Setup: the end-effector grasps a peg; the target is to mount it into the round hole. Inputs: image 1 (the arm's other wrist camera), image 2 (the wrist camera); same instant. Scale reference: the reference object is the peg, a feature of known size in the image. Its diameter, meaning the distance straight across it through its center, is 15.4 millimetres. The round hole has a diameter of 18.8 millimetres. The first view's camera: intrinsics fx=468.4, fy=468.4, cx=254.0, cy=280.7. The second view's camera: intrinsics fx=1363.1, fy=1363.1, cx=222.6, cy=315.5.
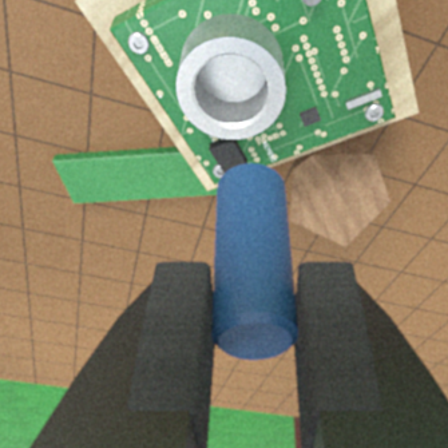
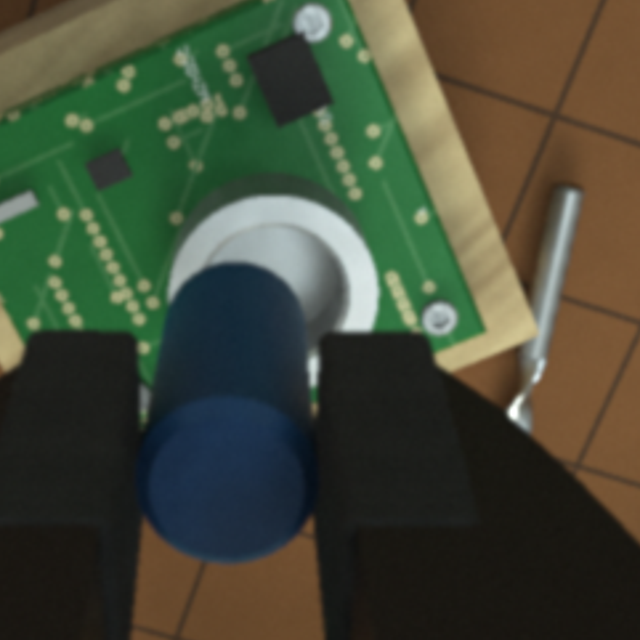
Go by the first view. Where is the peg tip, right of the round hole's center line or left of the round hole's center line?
Right

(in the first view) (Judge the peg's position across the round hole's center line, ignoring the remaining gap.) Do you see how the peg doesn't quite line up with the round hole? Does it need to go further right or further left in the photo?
It needs to go further left.

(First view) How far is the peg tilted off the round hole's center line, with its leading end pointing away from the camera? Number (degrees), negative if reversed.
-1

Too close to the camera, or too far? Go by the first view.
Too far.
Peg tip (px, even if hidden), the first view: x=251, y=187
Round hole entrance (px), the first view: x=231, y=93
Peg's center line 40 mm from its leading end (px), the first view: x=255, y=340
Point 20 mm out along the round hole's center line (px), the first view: x=228, y=140
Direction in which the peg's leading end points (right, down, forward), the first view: [-0.02, -0.79, 0.61]
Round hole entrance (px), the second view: x=273, y=297
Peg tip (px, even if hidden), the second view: x=235, y=324
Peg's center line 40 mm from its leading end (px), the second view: x=226, y=487
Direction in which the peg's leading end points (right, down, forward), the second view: [0.03, -0.33, 0.94]
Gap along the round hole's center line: 28.3 mm
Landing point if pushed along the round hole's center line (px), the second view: x=235, y=249
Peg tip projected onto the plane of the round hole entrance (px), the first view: x=251, y=116

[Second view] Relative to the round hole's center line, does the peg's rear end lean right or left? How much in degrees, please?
Left, 1°

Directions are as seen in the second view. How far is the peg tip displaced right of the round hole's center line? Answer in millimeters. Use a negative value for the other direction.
-4.7

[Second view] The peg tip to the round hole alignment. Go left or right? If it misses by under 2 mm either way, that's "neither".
Right
